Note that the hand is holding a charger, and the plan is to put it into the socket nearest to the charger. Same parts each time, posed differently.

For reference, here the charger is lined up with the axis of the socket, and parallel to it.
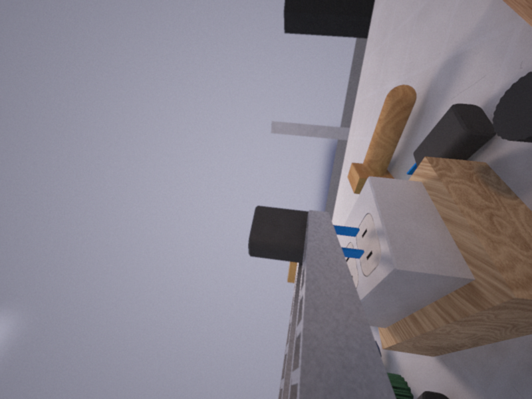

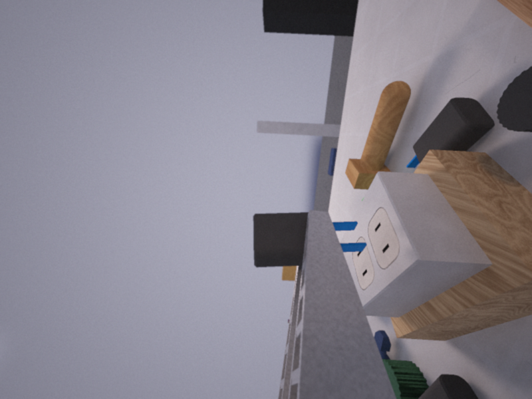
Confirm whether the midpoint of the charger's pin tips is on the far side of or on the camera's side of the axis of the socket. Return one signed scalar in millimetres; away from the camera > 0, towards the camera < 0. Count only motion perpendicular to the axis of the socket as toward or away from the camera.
-0.1
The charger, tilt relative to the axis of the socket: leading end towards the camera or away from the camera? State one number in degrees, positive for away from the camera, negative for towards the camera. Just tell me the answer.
2
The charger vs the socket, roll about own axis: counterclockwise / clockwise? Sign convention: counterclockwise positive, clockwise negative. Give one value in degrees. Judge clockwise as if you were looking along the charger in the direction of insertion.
0
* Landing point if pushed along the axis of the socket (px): (381, 237)

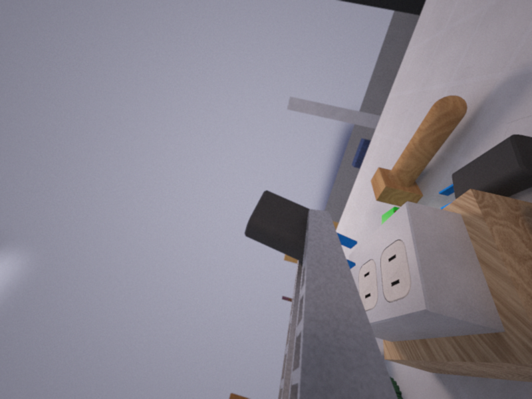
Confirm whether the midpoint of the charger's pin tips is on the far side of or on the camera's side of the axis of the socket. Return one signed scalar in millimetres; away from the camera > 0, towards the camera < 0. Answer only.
-1.5
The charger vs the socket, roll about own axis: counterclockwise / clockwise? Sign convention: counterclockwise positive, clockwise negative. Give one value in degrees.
5
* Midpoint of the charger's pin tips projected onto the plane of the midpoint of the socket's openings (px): (395, 266)

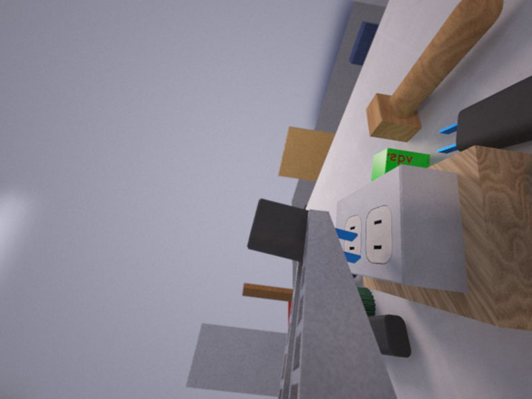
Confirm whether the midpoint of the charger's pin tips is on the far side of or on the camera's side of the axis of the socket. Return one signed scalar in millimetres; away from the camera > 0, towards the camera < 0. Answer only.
1.8
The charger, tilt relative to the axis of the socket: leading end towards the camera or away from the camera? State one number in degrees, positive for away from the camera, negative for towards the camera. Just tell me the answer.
0
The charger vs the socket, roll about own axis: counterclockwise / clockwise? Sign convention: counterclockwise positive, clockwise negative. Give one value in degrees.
27
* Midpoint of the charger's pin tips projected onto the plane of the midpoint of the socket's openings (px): (374, 250)

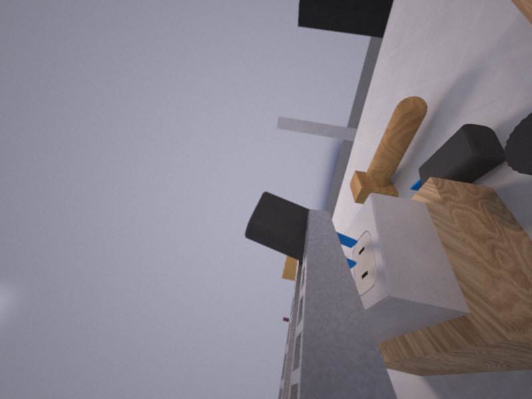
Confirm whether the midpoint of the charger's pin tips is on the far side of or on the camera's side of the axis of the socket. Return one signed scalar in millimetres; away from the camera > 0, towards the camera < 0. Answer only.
1.8
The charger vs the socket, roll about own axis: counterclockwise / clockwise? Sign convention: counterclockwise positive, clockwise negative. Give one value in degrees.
1
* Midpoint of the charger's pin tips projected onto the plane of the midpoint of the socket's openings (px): (362, 256)
